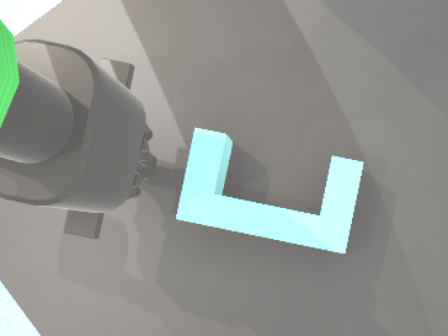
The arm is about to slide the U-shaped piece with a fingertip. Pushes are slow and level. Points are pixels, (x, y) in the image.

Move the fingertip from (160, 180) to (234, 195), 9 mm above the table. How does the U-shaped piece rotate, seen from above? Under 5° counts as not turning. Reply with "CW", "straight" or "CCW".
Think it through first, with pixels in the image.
In the image, it goes mostly right.
The center of mass is at (269, 203).
The push's line passes through the center of mass.
Pushing right, through the center of mass, slides it with almost no turn.
Answer: straight
